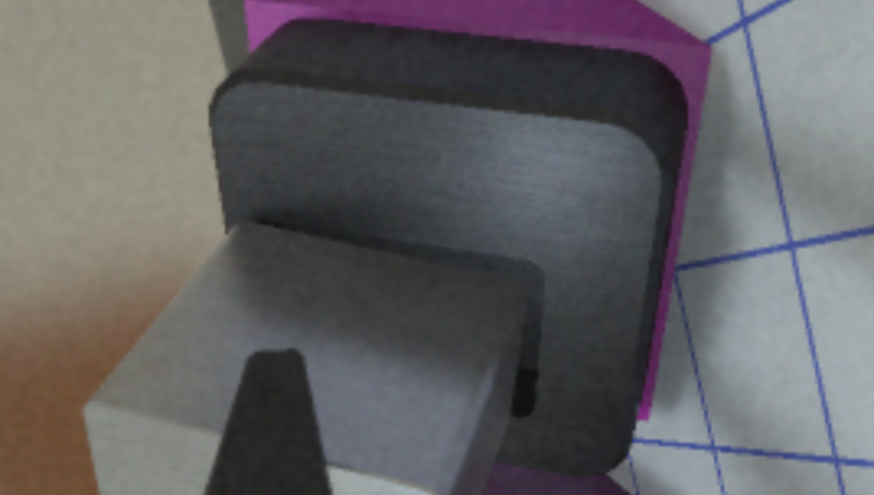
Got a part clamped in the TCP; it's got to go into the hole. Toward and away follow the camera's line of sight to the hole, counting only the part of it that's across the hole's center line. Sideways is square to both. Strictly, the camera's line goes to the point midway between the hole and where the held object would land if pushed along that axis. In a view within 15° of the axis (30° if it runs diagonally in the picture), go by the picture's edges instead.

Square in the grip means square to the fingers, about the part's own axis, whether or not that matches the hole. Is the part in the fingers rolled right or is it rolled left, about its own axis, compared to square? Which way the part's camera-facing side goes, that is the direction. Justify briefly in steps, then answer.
Across its leading end, its midline runs from [239, 296] to [515, 361]
Square in the fingers, that would run from [240, 305] to [516, 352]
So it's rolled about 4° right
Answer: right
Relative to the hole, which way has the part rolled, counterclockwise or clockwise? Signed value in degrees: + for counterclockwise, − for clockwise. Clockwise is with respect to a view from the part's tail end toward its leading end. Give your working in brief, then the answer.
Across its leading end, its midline runs from [239, 296] to [515, 361]
Matched to the hole, that would run from [240, 305] to [516, 352]
So it's rolled about 4° clockwise
Answer: -4
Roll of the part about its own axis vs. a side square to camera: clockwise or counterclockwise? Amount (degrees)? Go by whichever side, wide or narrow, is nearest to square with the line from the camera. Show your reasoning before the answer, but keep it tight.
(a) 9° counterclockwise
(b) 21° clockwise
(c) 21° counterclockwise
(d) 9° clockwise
Across its leading end, its midline runs from [239, 296] to [515, 361]
Square to the camera, that would run from [246, 255] to [500, 399]
So it's rolled about 21° counterclockwise
Answer: c
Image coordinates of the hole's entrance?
[392, 322]
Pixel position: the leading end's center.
[374, 328]
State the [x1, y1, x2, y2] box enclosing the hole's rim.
[243, 217, 546, 421]
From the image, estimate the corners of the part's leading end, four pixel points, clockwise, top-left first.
[234, 219], [527, 284], [505, 430], [244, 365]
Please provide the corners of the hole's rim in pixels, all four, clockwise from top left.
[243, 217], [546, 262], [534, 421], [264, 371]
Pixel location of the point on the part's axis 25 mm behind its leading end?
[328, 410]
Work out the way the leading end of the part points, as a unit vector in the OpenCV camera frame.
[0.29, -0.63, 0.73]
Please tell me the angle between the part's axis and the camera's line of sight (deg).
41°
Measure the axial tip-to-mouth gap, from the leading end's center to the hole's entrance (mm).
2.9 mm
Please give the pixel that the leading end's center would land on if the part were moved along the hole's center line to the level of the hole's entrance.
[379, 319]
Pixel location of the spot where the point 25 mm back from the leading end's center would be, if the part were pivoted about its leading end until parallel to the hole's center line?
[328, 410]
